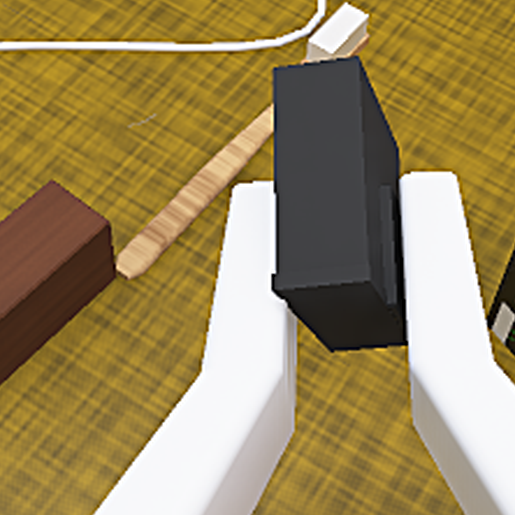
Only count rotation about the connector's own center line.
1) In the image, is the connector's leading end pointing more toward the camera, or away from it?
Away
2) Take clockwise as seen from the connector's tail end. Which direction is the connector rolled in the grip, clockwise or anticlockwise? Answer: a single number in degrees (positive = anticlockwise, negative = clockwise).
8.5
